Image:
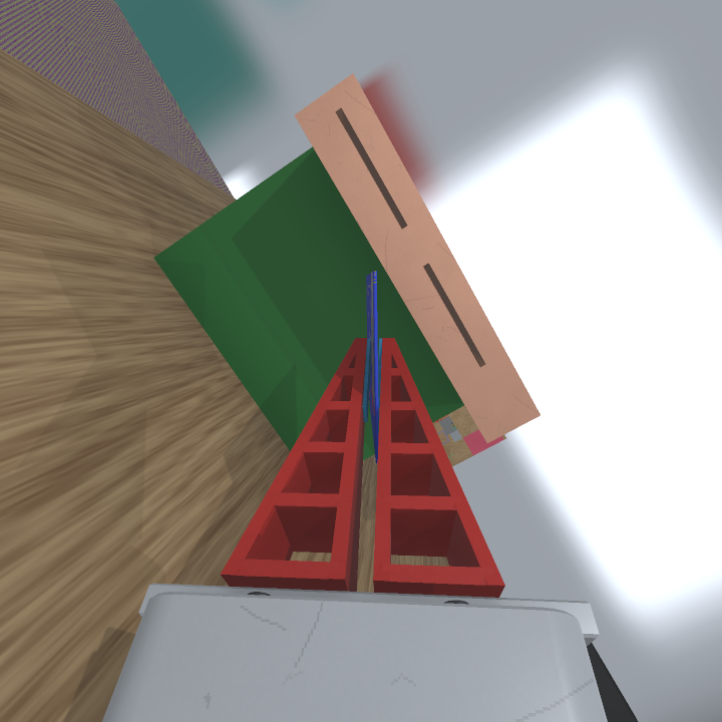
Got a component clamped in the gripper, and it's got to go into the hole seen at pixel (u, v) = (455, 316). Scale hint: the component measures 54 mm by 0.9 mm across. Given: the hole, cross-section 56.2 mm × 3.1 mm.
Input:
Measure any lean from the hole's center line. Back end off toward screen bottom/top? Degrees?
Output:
Toward screen top, 4°
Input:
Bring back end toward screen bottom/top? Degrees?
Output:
Toward screen bottom, 4°
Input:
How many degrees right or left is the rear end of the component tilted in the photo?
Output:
3° right.
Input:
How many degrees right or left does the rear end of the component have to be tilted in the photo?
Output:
3° left.
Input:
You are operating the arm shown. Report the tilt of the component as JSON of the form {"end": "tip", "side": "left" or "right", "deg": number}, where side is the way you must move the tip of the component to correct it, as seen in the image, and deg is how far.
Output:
{"end": "tip", "side": "right", "deg": 3}
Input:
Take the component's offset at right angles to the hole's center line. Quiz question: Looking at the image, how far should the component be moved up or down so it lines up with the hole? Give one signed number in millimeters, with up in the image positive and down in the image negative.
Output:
+8.3 mm
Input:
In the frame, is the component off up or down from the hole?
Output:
down
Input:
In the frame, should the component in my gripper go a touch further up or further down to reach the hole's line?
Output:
up
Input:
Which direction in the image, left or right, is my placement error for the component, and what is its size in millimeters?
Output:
Left, 41.1 mm
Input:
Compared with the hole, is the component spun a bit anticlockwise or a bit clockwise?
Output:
clockwise
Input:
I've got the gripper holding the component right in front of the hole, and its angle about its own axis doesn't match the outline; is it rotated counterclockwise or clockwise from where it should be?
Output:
It's rotated 30° clockwise from where it should be.
